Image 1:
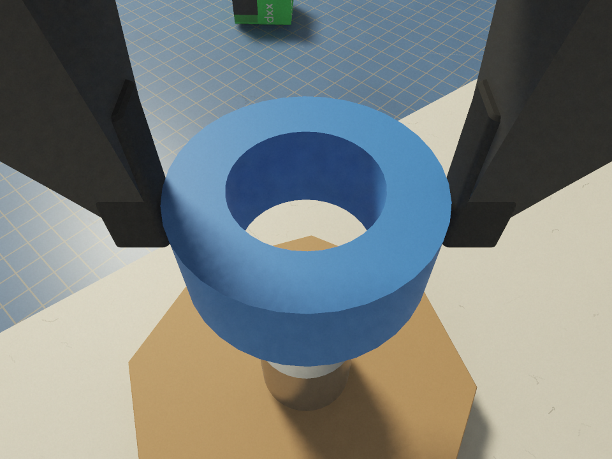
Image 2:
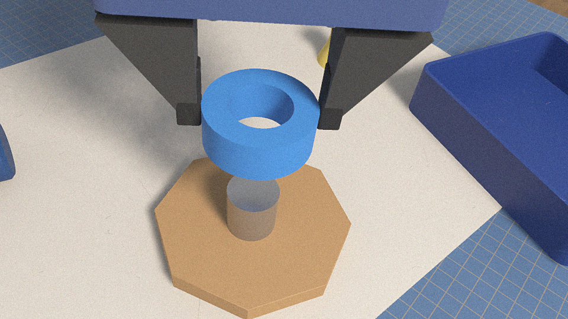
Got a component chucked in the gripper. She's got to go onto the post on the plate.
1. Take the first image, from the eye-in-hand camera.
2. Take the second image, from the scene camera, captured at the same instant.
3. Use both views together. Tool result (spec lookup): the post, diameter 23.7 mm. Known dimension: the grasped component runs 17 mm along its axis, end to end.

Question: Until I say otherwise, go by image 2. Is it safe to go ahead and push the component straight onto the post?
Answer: Yes. It's lined up and straight, so slide it straight on.
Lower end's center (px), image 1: (306, 250)
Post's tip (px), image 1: (306, 329)
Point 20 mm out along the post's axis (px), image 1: (306, 285)
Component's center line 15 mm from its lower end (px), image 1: (305, 195)
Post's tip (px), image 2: (253, 190)
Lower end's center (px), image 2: (258, 138)
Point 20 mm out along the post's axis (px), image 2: (256, 160)
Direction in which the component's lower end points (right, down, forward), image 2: [-0.10, 0.67, 0.73]
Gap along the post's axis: 32.6 mm
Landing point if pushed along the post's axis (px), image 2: (253, 189)
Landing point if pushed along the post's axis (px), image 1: (306, 330)
